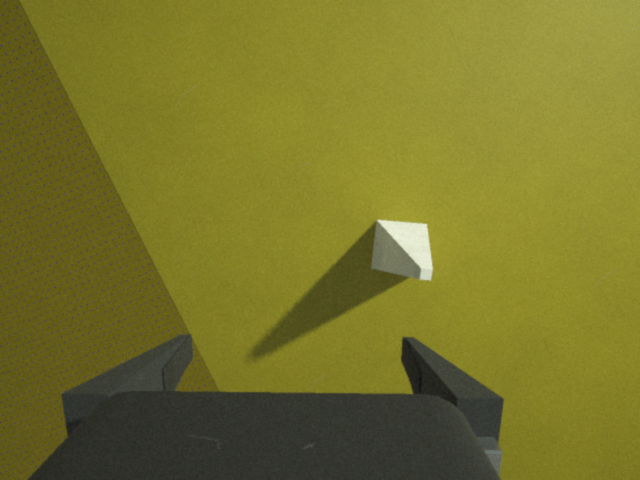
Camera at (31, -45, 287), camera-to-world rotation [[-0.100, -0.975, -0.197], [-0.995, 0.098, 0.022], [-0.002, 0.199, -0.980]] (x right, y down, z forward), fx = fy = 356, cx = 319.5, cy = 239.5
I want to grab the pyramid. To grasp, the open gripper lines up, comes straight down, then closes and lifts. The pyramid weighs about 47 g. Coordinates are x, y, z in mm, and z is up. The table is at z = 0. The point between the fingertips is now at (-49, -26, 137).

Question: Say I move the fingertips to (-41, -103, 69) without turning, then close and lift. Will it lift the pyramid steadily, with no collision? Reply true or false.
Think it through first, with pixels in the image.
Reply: Open fingertips: (346, 271) and (497, 273)
Their height above the table: 69 mm
Way in: clear.
The fingers overlap it by 9 mm from their tips.
Width at the pads: 11 mm
Once gripped, the pads press on it about 10° from head-on.
Weight: about 47 g
Center of mass: (405, 253), 1 mm horizontally from the middle of where it's gripped
The pads can hold that.
Answer: true

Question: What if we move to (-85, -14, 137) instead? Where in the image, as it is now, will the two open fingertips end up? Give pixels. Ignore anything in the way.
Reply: (181, 417) and (381, 420)

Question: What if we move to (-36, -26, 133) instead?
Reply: (190, 316) and (398, 318)

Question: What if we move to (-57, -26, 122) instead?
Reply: (205, 345) and (395, 347)

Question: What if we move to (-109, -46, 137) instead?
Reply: (254, 454) and (449, 456)

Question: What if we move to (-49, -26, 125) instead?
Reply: (200, 334) and (396, 336)

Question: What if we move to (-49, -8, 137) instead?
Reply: (153, 349) and (361, 352)

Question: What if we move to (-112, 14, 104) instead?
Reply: (163, 423) and (327, 425)
